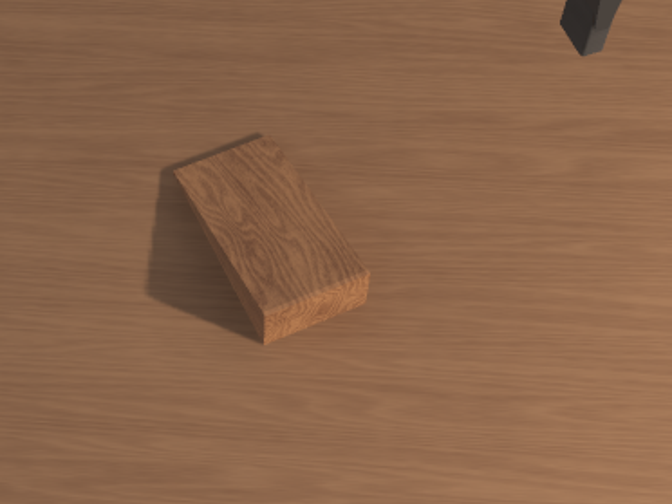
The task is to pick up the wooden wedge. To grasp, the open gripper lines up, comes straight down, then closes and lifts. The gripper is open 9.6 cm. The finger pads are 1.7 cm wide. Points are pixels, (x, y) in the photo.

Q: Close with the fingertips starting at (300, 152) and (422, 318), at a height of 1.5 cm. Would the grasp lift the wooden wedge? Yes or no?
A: No
